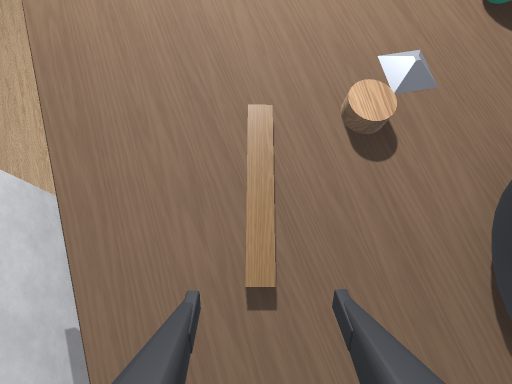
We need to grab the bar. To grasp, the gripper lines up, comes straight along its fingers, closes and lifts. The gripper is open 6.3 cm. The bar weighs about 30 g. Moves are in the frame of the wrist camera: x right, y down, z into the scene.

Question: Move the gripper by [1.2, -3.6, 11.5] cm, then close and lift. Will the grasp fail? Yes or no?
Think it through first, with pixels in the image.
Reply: Open fingertips: [239, 208] and [311, 208]
Their height above the table: 0.7 cm
Way in: clear.
The fingers overlap it by 1.0 cm from their tips.
Width at the pads: 2.5 cm
Once gripped, the pads press on it about 5° from head-on.
Weight: about 30 g
Center of mass: [260, 188]
The pads can hold that.
Answer: No
